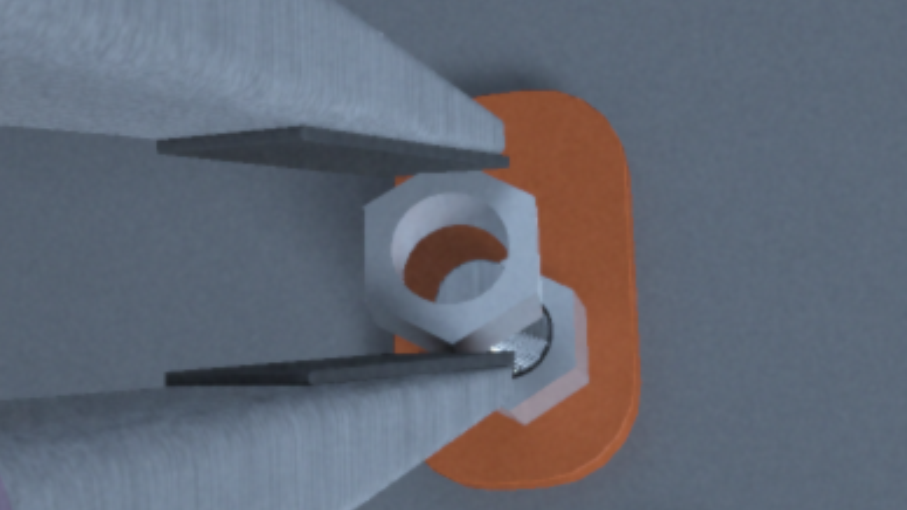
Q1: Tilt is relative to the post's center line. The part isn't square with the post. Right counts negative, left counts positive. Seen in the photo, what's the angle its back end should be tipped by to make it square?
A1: 10°
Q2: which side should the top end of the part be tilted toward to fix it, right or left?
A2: left
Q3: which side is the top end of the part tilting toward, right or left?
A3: right
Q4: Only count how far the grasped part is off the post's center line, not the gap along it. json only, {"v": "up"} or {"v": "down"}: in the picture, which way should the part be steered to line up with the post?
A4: {"v": "up"}
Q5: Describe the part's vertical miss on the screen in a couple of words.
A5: Too far down
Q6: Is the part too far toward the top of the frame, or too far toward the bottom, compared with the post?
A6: Too far toward the bottom
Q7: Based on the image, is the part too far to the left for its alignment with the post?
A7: No
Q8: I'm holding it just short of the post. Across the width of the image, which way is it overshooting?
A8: To the right.
